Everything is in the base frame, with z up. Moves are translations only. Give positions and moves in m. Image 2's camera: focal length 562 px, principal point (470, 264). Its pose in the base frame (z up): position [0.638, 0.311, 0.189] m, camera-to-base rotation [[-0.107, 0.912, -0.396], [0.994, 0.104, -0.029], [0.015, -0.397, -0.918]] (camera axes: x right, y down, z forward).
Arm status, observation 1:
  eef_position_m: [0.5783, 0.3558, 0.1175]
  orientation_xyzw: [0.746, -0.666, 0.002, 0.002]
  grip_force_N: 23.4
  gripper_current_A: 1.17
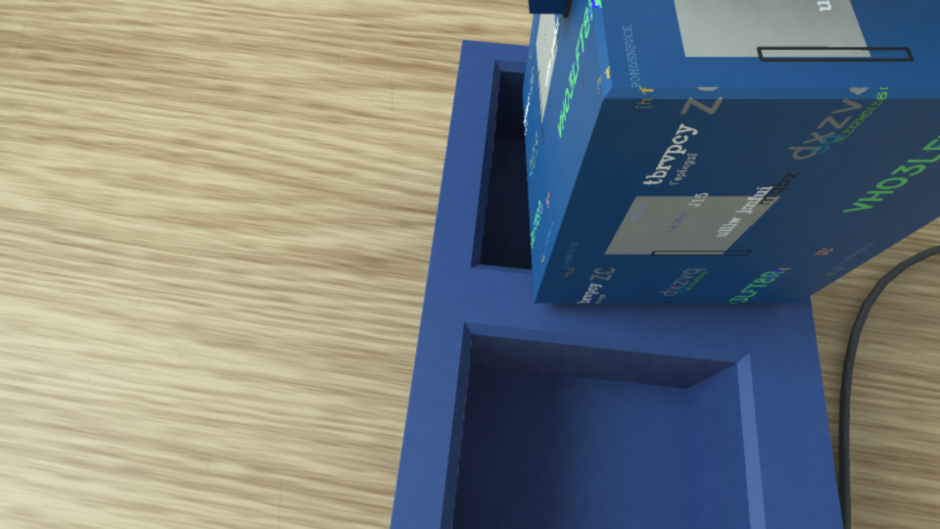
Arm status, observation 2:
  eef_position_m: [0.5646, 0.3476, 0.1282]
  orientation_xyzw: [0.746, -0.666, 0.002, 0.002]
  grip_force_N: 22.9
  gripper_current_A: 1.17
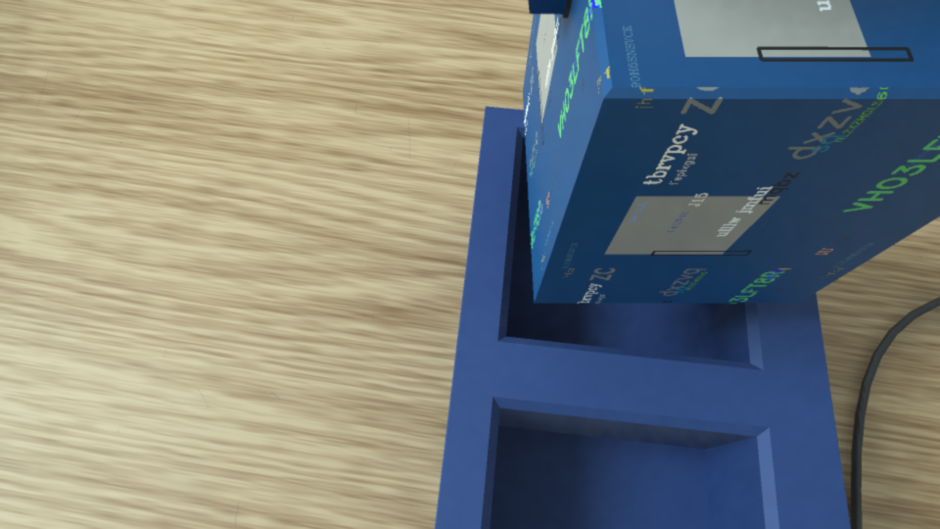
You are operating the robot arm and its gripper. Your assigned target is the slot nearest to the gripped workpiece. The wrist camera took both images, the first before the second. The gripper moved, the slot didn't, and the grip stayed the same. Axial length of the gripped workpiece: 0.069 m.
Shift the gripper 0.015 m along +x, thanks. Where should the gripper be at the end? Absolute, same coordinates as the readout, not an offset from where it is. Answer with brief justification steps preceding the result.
Now at [0.5646, 0.3476, 0.1282]
Move by [0.0150, 0.0000, 0.0000]
x: 0.5646 + 0.0150 = 0.5796
y: 0.3476 + 0.0000 = 0.3476
z: 0.1282 + 0.0000 = 0.1282
Answer: [0.5796, 0.3476, 0.1282]
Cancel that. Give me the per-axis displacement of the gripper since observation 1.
[-0.0137, -0.0082, 0.0107]
